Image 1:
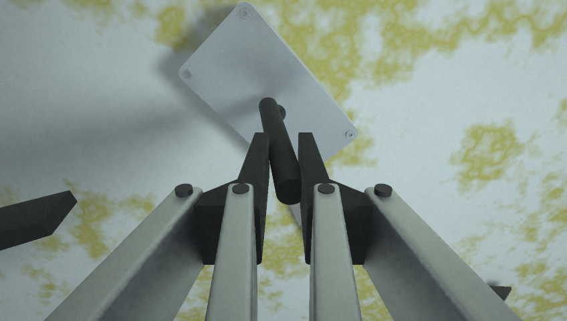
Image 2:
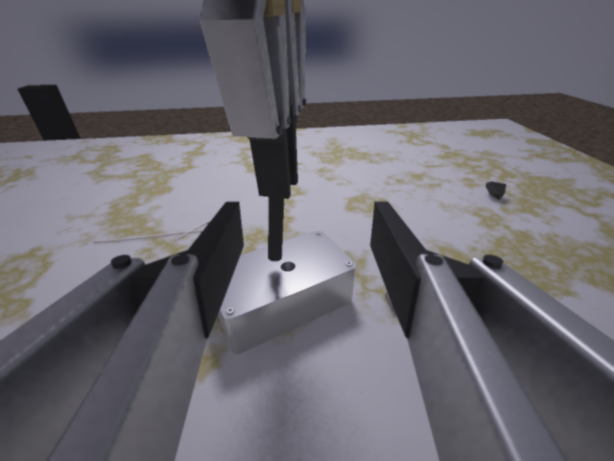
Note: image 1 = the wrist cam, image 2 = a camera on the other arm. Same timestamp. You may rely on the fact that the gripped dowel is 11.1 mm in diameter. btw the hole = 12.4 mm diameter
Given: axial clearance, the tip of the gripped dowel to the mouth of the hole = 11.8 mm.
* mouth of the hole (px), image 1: (276, 113)
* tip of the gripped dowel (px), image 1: (268, 106)
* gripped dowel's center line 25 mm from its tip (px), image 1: (272, 123)
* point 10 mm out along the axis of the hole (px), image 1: (276, 118)
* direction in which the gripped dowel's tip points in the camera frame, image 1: [-0.14, -0.50, 0.85]
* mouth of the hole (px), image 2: (288, 266)
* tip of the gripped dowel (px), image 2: (275, 257)
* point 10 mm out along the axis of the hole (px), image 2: (287, 256)
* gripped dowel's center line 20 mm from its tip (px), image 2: (275, 235)
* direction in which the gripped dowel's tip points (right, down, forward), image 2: [-0.07, 0.86, 0.50]
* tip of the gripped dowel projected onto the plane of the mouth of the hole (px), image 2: (276, 268)
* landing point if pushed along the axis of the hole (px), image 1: (268, 100)

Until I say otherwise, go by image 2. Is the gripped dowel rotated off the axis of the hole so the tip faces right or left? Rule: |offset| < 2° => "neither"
left

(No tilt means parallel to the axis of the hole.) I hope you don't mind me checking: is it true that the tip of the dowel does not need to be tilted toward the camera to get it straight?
Yes

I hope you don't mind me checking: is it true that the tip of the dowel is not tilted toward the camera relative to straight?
No

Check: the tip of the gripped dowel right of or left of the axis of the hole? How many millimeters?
9.6 mm left

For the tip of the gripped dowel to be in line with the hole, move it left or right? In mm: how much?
9.6 mm right

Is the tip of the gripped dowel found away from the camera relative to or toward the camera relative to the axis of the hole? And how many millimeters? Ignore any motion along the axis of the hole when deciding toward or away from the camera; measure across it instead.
1.6 mm toward
